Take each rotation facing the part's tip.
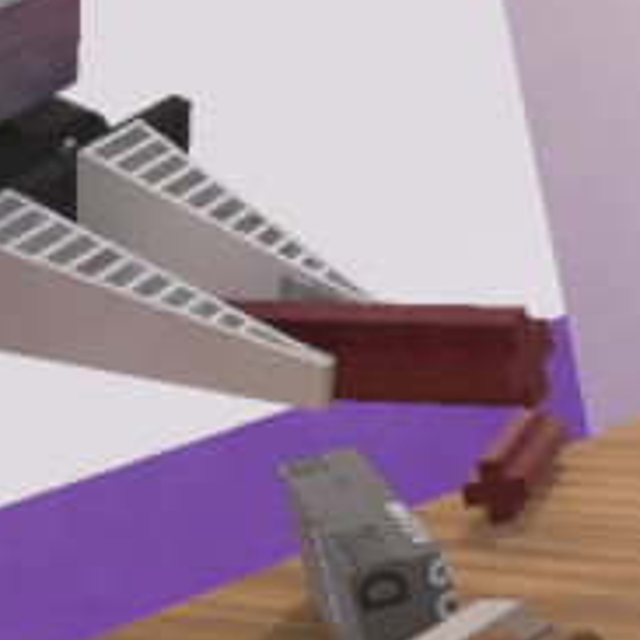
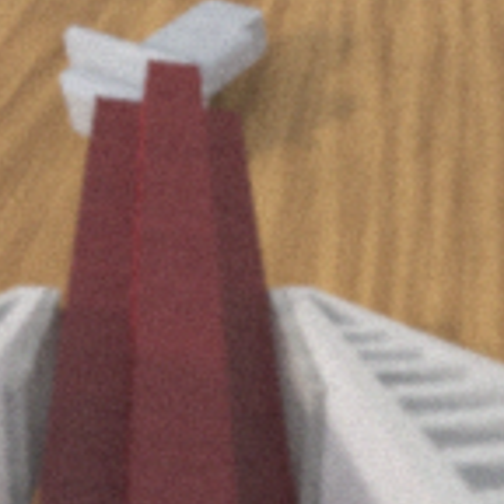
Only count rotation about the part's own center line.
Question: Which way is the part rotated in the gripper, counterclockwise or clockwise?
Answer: Counterclockwise
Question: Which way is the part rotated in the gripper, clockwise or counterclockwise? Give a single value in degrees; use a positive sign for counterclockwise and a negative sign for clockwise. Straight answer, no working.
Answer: 7
